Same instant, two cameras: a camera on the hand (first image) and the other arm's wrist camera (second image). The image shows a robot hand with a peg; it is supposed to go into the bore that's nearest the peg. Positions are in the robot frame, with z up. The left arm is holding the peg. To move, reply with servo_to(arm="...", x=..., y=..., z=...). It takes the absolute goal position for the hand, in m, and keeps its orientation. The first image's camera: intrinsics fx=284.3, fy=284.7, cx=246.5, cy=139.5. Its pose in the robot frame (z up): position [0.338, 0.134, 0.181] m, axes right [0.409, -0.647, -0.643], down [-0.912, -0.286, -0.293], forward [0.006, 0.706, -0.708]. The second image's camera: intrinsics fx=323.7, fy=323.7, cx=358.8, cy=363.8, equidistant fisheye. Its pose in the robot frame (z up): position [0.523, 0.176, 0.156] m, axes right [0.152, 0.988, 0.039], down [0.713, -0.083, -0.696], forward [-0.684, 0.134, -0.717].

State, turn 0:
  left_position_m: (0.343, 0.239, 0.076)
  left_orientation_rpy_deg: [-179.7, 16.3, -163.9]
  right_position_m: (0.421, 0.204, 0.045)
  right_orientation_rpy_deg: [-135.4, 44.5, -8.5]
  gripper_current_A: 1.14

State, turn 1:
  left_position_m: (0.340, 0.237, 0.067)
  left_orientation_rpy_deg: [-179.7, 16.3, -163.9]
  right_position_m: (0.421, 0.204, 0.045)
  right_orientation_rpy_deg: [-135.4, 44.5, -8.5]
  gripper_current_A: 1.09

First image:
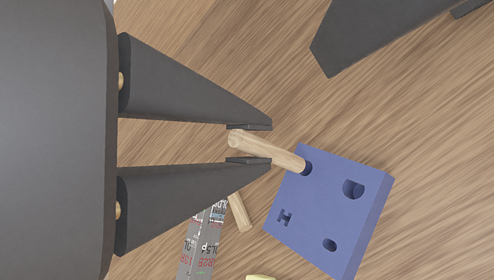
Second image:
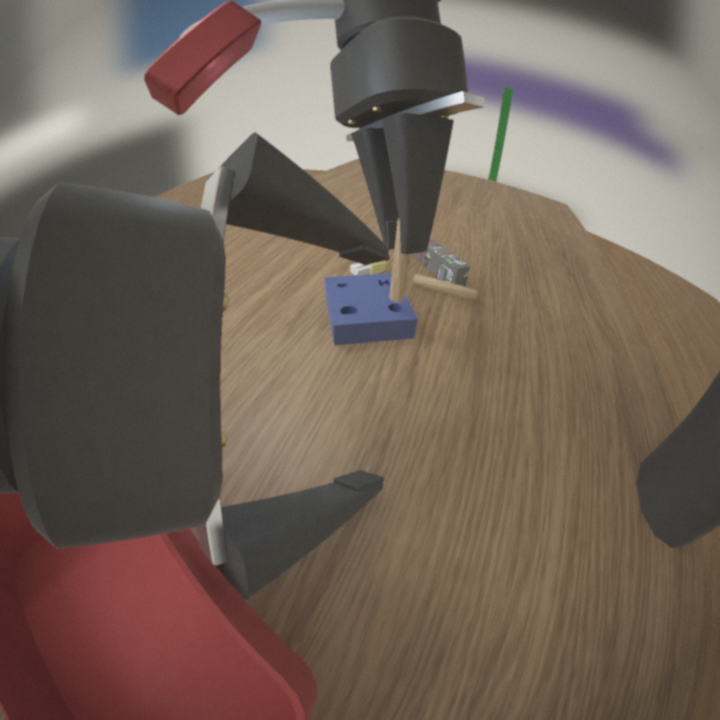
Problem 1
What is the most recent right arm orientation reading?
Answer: [-135.4, 44.5, -8.5]
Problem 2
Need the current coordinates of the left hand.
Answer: (0.340, 0.237, 0.067)
